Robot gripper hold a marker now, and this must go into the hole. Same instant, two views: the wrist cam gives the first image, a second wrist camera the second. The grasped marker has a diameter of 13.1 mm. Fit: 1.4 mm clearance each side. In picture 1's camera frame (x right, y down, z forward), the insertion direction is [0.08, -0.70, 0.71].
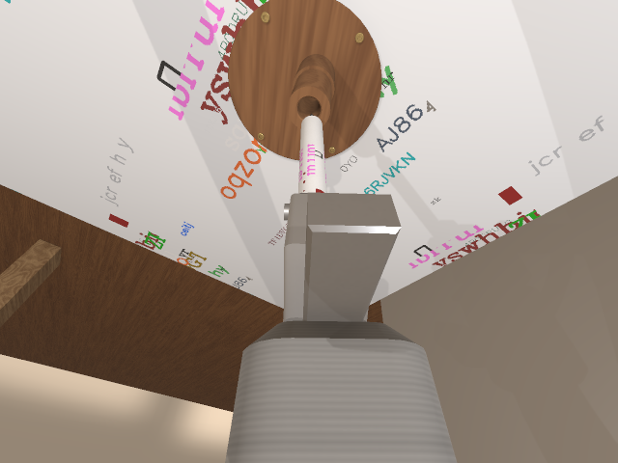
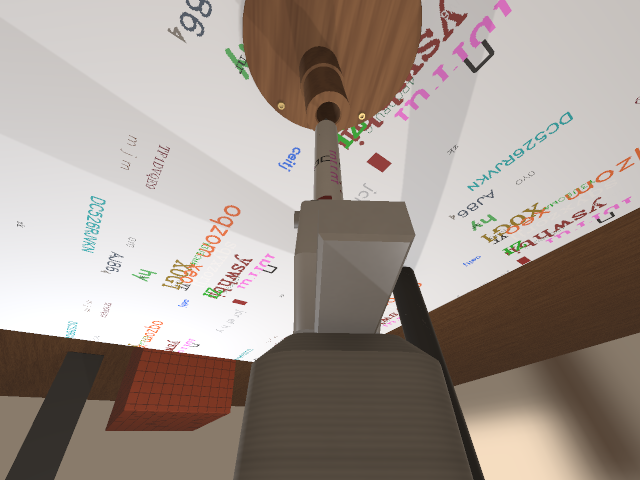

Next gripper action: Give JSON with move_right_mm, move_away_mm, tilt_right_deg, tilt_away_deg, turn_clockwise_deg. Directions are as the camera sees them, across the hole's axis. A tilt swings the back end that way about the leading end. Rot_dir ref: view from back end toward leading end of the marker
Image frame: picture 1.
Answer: {"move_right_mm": -2.5, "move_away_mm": -0.1, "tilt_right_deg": -5, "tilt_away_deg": -2, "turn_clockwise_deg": 0}
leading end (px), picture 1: (311, 114)
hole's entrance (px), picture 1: (308, 109)
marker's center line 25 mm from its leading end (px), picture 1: (311, 133)
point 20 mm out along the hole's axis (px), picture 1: (306, 121)
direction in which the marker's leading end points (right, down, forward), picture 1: [0.00, -0.73, 0.68]
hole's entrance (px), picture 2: (328, 114)
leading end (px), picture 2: (325, 119)
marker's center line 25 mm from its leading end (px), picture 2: (326, 138)
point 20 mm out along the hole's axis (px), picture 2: (331, 130)
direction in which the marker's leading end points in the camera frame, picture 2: [0.00, -0.73, 0.68]
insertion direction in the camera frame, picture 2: [-0.08, -0.76, 0.64]
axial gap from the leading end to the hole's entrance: 7.1 mm
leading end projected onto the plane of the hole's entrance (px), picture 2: (324, 113)
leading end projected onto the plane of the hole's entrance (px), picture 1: (312, 110)
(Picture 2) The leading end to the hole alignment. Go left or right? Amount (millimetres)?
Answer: right, 2.2 mm
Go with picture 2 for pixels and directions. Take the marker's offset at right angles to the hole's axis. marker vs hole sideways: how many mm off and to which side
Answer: 2.2 mm, left
